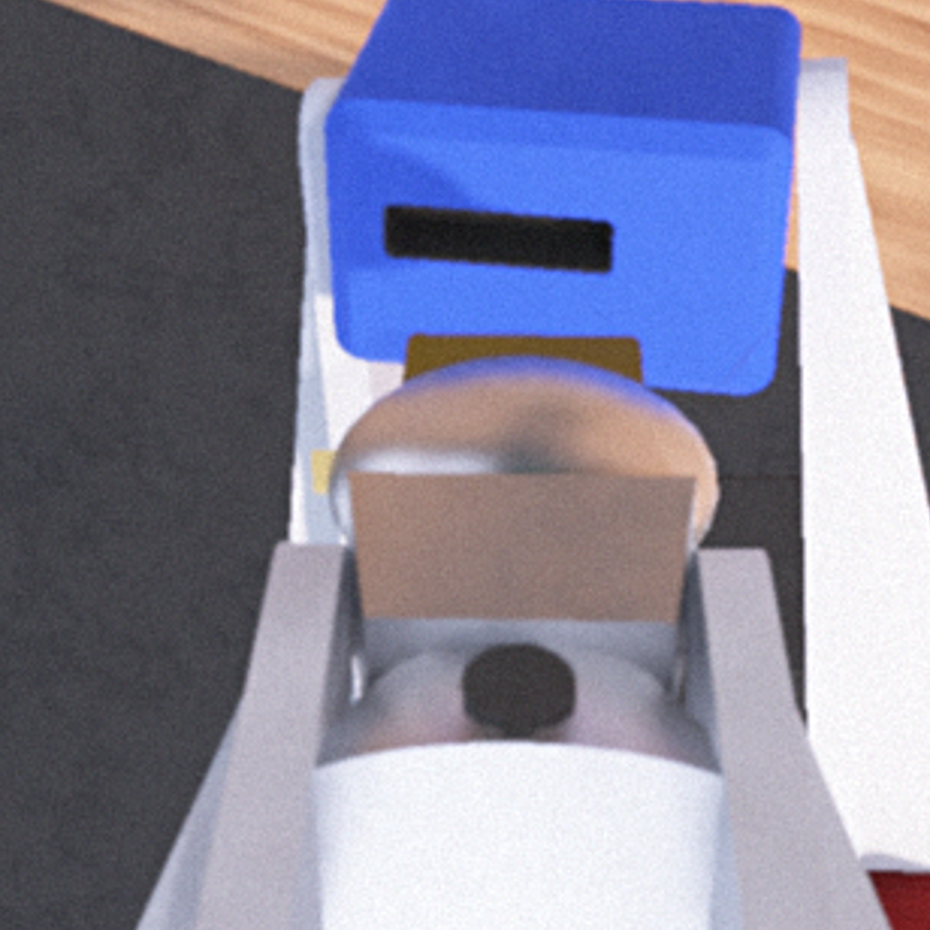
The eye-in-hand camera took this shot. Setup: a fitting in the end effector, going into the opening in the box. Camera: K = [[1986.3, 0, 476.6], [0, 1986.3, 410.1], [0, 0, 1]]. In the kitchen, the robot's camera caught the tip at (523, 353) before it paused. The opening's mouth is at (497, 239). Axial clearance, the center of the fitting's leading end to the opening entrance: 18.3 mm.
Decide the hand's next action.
Tilt the fitting's back end 8° left, pivoting on its tip. Shift the fitting 5.3 mm left. Then slide it straight in.

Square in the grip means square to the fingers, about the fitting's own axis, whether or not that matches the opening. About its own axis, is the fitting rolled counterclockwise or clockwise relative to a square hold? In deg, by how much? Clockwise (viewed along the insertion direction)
0°
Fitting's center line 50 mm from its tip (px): (518, 747)
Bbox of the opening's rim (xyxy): [384, 205, 612, 273]
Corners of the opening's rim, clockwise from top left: (384, 205), (612, 222), (610, 273), (386, 255)
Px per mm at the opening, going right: 10.3
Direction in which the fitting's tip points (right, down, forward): [0.03, -0.56, 0.83]
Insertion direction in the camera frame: [0.16, -0.55, 0.82]
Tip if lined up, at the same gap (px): (466, 337)
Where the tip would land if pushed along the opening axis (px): (550, 254)
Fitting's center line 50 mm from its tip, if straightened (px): (421, 734)
